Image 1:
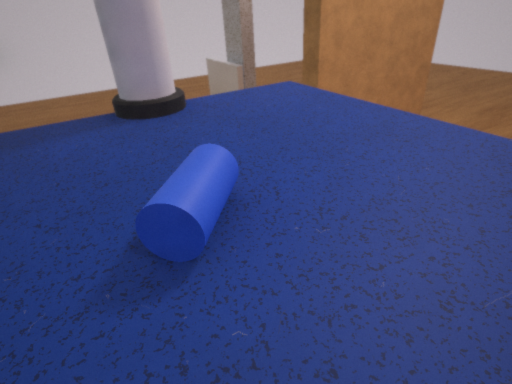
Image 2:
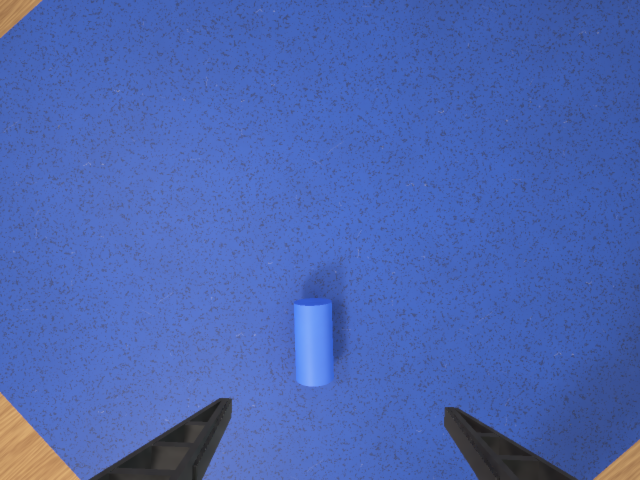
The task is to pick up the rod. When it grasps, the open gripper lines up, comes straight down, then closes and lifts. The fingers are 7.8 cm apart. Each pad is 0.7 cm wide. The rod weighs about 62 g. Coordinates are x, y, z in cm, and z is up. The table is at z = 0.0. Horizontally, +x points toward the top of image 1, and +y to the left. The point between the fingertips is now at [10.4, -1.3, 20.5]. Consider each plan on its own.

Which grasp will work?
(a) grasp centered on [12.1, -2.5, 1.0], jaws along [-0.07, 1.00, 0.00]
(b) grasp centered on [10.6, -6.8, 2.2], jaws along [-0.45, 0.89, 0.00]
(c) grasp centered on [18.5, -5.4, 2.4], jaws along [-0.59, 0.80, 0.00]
(a)
